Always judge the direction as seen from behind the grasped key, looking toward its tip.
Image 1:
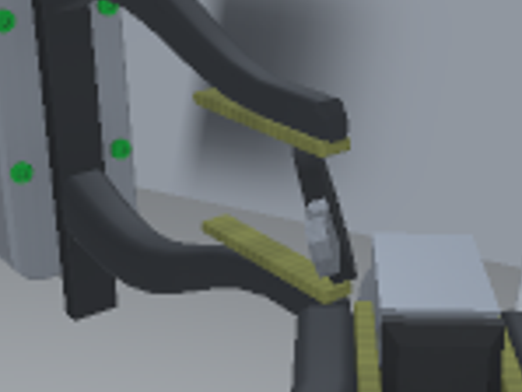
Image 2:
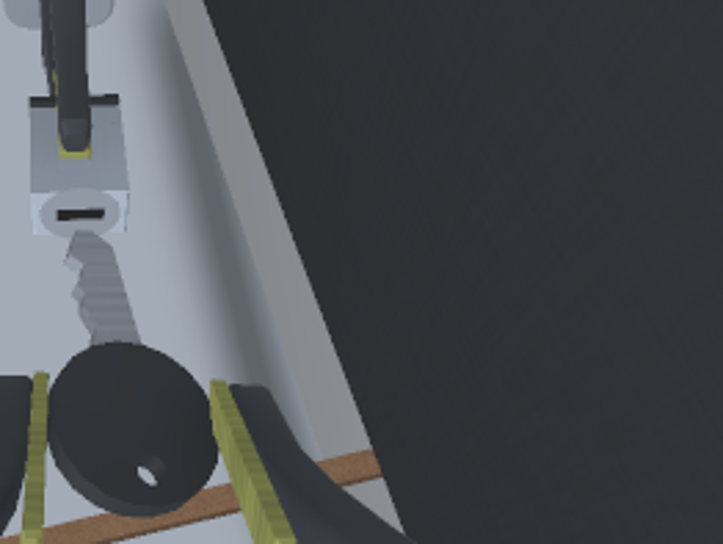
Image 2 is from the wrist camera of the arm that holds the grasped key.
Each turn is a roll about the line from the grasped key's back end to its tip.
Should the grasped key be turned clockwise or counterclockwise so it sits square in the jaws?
counterclockwise
